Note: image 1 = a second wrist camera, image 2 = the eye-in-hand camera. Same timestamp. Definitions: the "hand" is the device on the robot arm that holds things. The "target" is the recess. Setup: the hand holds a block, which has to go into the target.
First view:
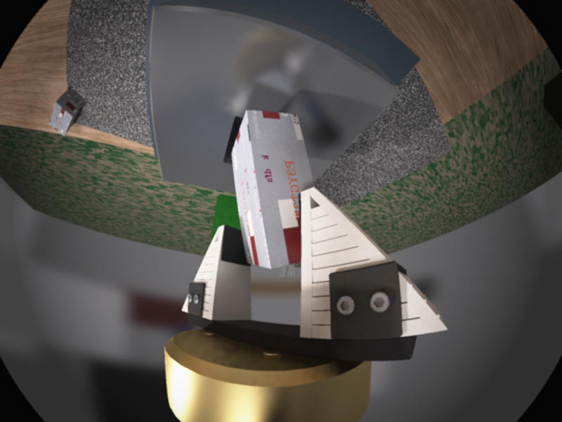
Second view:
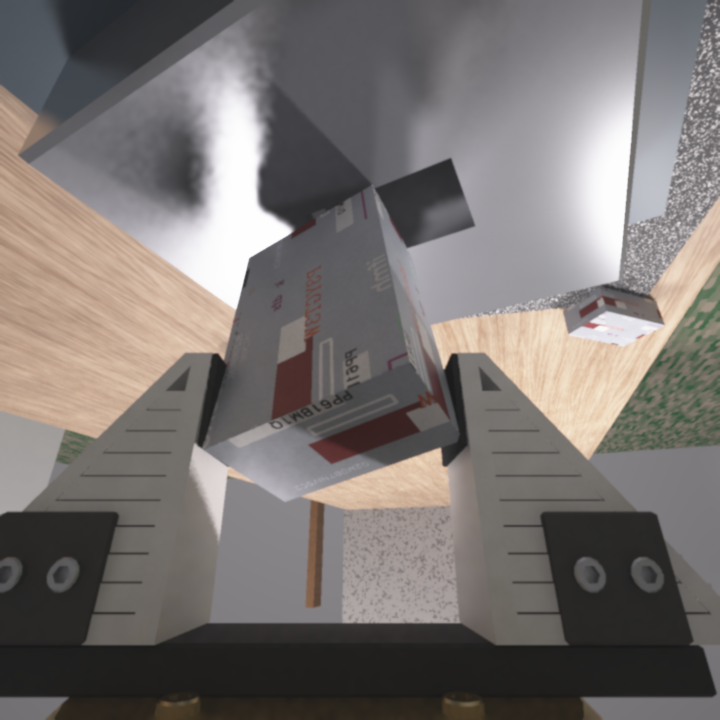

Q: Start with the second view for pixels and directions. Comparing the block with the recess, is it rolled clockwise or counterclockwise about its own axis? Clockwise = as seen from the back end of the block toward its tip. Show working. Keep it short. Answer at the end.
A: Across its tip, its midline runs from (274, 287) to (393, 222)
Matched to the recess, that would run from (273, 285) to (394, 224)
So it's rolled about 2° counterclockwise
=> Counterclockwise

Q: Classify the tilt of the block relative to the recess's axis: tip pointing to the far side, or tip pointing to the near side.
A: Far side

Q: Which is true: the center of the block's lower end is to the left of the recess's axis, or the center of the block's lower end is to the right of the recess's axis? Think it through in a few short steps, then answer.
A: Tip at (330, 256), recess at (391, 221)
Gap along the axis ≈ 7.3 mm
Pushed straight in, it lands at (331, 236)
Its miss has a component of 60.0 px left
Scale that way ≈ 3.61 px/mm
Offset = 60.0 / 3.61 = 16.6 mm
=> Left

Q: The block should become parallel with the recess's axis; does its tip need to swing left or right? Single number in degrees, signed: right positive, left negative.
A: 4

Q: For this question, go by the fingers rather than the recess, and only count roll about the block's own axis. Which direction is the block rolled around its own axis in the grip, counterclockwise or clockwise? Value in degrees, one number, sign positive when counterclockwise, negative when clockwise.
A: 29

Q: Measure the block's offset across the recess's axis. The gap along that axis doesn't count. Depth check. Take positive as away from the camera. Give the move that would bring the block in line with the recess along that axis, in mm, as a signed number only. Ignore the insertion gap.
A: -5.7
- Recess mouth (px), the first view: (248, 146)
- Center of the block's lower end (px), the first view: (260, 135)
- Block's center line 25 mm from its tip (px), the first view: (267, 181)
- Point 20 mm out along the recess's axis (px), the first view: (244, 173)
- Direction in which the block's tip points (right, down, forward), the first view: [-0.17, -0.98, 0.14]
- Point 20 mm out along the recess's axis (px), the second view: (394, 281)
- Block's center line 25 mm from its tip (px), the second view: (332, 312)
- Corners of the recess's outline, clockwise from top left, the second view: (305, 216), (451, 157), (475, 226), (348, 267)
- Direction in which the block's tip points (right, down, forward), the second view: [-0.06, -0.70, 0.71]
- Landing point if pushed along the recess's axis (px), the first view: (260, 126)
